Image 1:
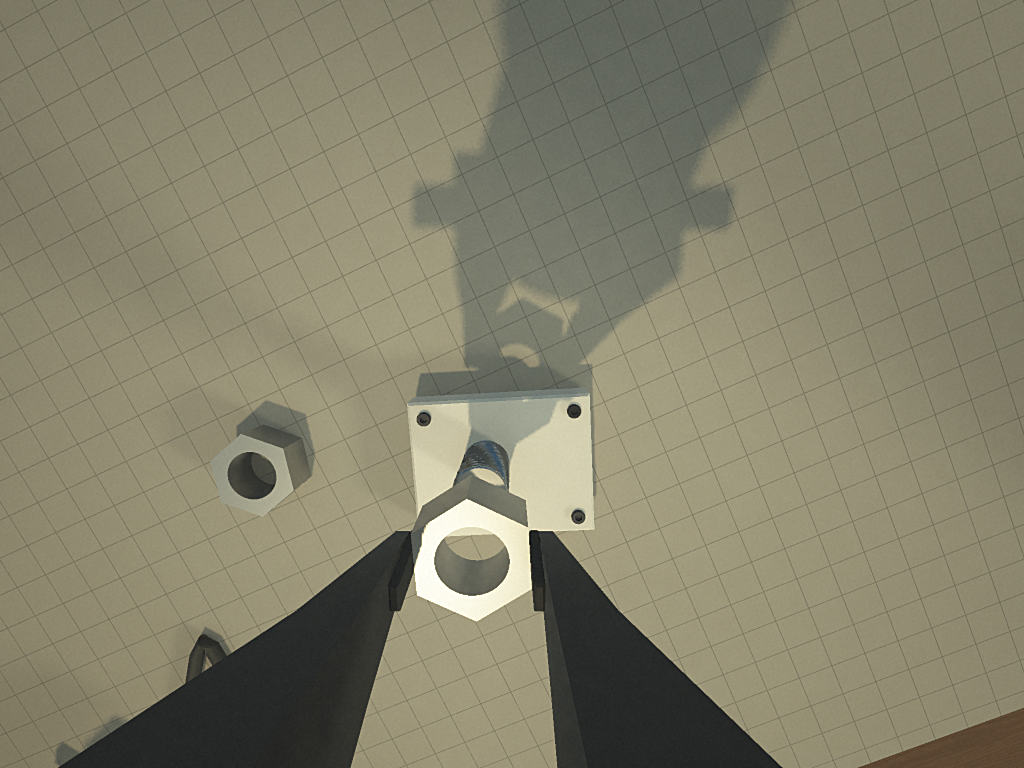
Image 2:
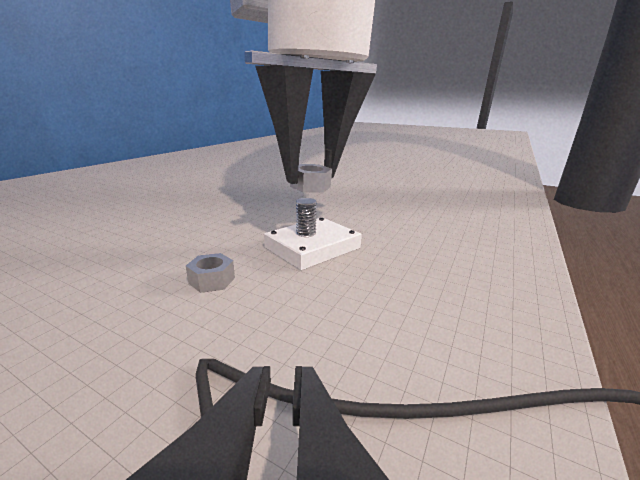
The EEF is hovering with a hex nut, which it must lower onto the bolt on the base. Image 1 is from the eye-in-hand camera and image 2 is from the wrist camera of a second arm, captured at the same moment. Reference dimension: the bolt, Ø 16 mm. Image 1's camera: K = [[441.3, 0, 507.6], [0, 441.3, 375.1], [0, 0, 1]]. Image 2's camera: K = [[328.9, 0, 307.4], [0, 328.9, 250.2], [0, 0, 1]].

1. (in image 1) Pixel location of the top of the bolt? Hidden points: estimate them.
(479, 493)
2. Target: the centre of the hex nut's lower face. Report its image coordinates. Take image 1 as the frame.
(476, 529)
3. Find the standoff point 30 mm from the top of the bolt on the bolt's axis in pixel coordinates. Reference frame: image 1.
(468, 550)
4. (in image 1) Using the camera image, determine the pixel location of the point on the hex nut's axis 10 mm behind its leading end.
(473, 552)
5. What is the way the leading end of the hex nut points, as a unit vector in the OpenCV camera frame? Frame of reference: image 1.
[0.00, -0.17, 0.98]
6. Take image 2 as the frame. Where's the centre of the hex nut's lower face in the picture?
(310, 187)
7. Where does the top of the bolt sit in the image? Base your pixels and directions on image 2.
(306, 200)
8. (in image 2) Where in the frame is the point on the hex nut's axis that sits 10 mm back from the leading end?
(311, 173)
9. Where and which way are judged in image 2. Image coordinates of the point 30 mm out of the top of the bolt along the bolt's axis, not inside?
(306, 159)
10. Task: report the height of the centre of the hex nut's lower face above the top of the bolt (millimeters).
11.2
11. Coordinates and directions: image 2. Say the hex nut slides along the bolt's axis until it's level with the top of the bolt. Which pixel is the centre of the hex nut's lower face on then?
(310, 202)
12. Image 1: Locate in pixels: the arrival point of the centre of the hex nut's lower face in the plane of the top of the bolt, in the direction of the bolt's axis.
(479, 510)
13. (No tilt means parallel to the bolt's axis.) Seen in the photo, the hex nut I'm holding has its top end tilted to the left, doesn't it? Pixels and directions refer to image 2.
No
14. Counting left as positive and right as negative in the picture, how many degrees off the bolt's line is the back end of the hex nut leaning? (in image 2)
-2°
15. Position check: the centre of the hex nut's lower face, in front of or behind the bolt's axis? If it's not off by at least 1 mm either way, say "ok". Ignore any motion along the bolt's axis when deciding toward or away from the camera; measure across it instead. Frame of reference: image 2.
In front
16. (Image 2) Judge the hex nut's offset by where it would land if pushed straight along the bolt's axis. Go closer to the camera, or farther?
Farther.
